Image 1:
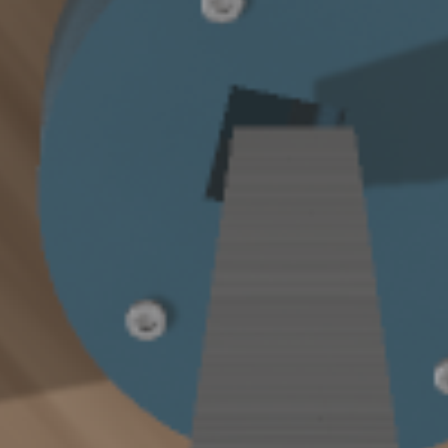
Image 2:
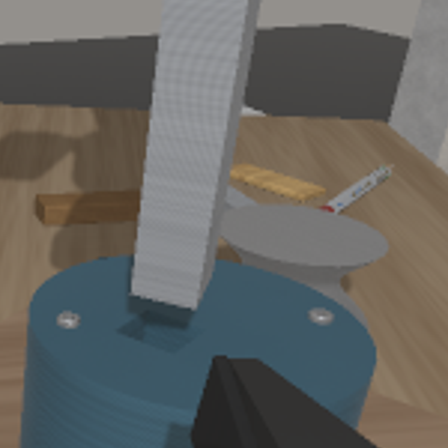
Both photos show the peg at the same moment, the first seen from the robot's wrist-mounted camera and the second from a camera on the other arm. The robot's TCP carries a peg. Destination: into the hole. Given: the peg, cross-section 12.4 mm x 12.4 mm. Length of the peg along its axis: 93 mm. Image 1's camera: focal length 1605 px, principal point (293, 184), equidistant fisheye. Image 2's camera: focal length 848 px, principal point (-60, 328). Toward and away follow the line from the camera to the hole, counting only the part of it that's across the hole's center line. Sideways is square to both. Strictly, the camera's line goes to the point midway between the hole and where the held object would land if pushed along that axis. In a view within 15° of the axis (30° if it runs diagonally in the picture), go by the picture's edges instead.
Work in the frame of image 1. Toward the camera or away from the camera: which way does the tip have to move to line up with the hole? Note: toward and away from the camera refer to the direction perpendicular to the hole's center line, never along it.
Toward
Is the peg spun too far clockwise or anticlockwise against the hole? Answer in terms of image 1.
anticlockwise
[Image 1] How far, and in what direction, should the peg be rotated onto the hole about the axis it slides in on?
14 degrees clockwise
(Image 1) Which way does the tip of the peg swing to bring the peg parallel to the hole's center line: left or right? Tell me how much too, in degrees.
Left, 8 deg
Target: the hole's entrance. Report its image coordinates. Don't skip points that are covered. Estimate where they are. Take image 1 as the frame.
(275, 154)
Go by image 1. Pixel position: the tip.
(293, 184)
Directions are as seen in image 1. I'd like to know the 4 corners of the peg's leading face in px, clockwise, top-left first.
(233, 126), (354, 126), (352, 240), (234, 240)
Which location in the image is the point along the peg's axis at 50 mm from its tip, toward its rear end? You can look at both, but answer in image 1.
(293, 379)
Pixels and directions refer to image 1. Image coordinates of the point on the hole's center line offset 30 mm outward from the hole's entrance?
(316, 236)
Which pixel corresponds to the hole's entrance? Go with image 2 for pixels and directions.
(160, 330)
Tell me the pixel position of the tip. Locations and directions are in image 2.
(171, 285)
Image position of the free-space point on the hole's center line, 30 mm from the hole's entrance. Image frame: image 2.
(182, 185)
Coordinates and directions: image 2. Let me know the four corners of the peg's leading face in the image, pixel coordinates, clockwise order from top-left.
(149, 262), (212, 276), (195, 309), (130, 294)
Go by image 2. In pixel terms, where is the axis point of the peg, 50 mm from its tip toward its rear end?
(210, 20)
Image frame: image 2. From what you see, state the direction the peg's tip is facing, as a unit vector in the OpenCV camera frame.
[0.04, 0.81, 0.59]
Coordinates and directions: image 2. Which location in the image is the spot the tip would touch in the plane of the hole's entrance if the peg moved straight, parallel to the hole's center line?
(164, 330)
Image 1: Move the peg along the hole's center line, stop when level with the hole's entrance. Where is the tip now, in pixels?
(281, 159)
